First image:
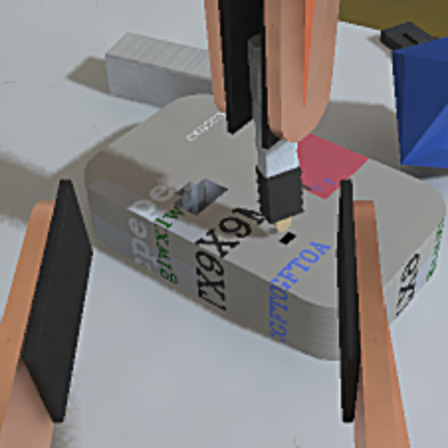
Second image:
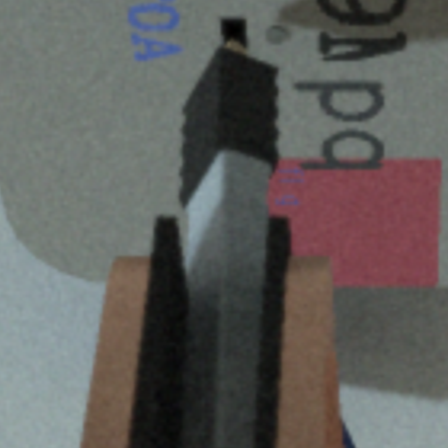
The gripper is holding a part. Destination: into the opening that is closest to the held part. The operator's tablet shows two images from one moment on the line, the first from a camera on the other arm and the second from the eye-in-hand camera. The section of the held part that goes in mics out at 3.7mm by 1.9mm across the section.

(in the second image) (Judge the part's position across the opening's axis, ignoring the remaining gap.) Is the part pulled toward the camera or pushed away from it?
pulled
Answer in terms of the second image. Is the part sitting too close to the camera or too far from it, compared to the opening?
Too close
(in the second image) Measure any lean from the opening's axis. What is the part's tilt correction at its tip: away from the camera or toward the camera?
The tip needs 3° toward the camera.
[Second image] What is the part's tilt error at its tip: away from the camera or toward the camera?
The tip is off by 3° away from the camera.
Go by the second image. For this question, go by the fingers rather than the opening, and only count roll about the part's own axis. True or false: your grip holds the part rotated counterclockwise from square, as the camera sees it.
False
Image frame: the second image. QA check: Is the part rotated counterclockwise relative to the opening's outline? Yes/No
No
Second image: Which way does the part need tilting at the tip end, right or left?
Right
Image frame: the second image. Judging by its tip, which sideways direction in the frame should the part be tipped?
Right
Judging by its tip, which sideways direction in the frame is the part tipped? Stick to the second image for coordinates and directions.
Left
